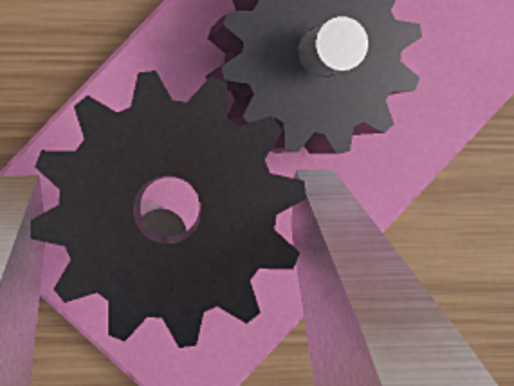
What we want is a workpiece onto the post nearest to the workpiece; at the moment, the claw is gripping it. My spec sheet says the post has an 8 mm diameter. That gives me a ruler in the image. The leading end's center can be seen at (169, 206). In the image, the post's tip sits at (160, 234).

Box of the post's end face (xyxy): [134, 208, 186, 261]
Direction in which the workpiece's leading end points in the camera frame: [0.01, -0.03, 1.00]
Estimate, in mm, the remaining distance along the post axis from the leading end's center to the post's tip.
Can't tell exactly from nearly end-on: about 3 to 18 mm. A side view would settle it.
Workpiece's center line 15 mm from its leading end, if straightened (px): (182, 213)
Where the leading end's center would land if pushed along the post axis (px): (163, 203)
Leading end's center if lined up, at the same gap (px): (166, 240)
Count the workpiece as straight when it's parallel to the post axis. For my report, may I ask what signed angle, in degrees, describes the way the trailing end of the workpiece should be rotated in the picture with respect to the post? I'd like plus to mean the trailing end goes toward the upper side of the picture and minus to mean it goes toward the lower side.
-2°
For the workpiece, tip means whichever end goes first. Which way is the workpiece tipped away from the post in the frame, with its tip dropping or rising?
dropping
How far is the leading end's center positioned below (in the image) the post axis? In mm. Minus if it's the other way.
-4.7
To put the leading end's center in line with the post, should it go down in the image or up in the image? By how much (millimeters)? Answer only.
Down, 4.7 mm
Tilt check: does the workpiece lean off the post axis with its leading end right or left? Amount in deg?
Right, 7 deg
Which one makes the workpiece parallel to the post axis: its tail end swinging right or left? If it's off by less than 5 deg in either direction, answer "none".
Right
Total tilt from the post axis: 7 deg
